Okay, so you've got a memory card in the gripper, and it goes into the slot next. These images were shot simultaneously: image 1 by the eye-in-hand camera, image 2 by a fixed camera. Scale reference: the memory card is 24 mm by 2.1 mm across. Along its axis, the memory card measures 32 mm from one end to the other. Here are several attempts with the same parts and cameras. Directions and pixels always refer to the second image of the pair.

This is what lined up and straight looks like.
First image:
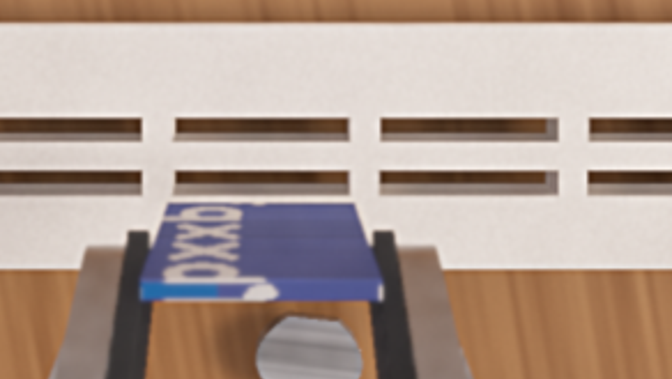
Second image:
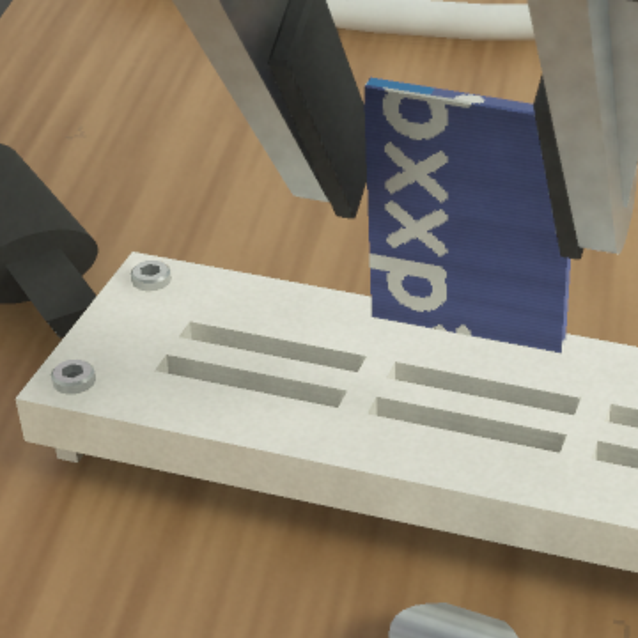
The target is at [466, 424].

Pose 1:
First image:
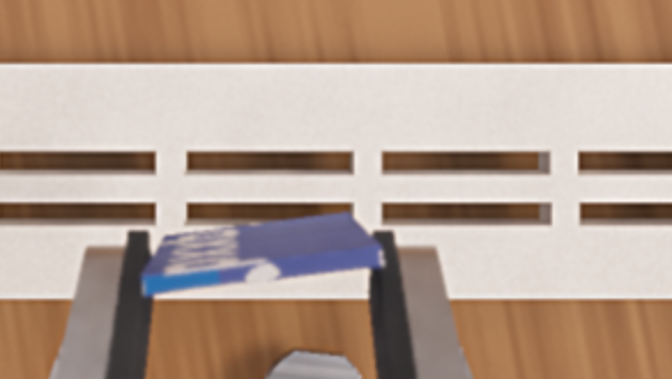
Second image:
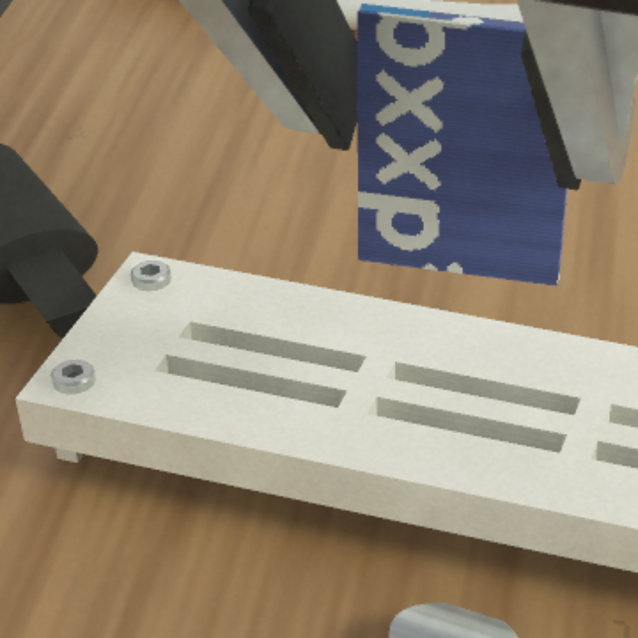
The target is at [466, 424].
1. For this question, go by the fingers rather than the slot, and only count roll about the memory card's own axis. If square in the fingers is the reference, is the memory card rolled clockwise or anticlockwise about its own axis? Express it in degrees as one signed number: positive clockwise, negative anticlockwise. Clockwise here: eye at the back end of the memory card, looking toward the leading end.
-6.8
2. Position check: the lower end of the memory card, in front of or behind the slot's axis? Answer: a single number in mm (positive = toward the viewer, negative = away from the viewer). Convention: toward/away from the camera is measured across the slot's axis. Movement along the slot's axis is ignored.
-1.4
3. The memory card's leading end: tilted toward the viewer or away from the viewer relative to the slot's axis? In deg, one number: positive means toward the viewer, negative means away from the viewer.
1.6
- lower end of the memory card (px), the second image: [458, 269]
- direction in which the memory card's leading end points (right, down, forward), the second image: [-0.06, 0.78, 0.63]

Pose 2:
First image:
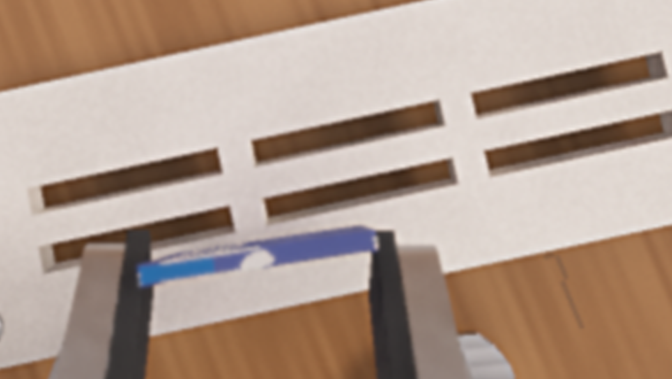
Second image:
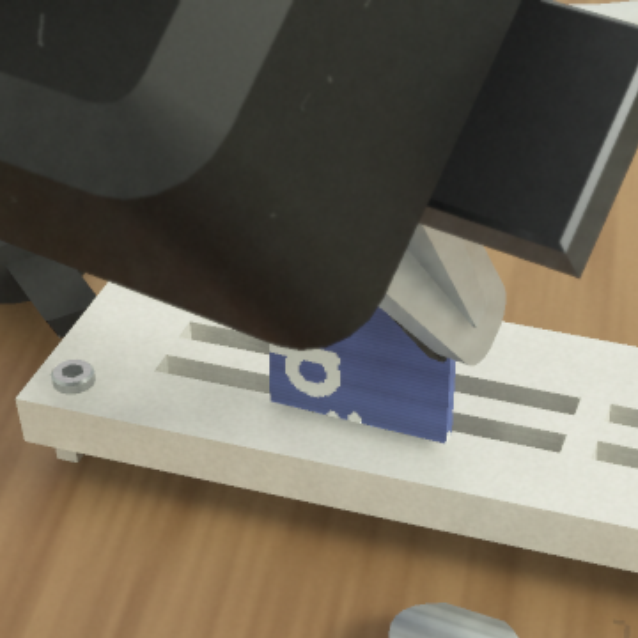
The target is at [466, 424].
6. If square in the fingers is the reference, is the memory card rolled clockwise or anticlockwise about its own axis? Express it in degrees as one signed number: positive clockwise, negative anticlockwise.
-8.6
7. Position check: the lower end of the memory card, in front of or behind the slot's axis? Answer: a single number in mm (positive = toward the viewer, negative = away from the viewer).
0.0
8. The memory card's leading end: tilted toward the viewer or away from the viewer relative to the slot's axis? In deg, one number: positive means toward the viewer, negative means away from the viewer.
7.2
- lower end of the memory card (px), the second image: [360, 419]
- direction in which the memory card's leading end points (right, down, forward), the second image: [-0.07, 0.83, 0.55]

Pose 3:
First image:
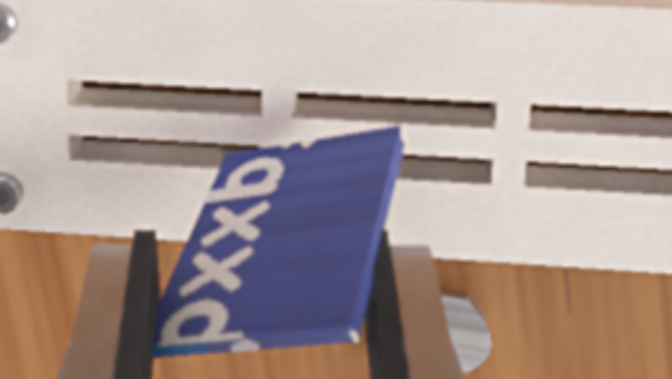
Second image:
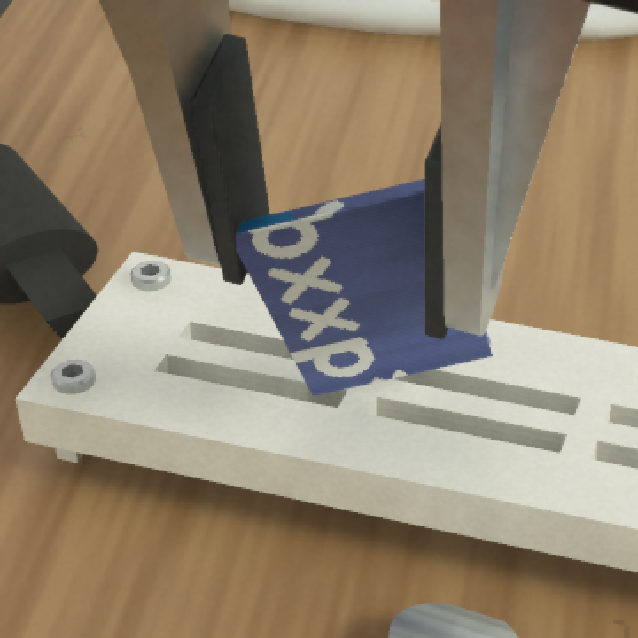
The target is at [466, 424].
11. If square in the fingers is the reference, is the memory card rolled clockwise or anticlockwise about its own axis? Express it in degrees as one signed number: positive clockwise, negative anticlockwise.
-23.2
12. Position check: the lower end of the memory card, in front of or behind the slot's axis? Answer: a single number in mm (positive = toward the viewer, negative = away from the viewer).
-6.5
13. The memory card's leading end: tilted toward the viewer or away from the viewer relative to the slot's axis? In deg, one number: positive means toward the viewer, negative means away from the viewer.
-14.3
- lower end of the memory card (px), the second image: [402, 370]
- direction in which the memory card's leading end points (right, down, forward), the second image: [0.20, 0.56, 0.81]

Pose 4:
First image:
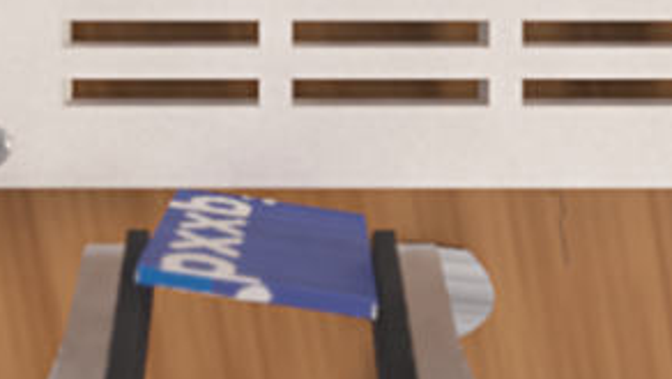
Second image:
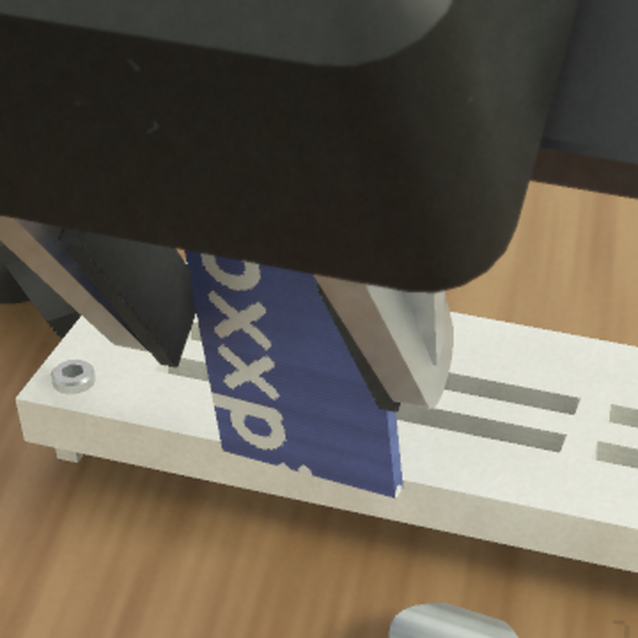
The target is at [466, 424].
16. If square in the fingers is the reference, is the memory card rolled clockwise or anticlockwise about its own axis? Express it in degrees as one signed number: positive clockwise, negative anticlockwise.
7.7
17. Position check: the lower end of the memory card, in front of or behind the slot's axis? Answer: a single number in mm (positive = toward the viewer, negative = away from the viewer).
8.8
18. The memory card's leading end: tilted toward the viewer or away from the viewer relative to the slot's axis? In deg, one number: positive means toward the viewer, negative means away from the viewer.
0.6
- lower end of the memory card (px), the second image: [311, 470]
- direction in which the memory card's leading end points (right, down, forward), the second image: [0.03, 0.76, 0.65]
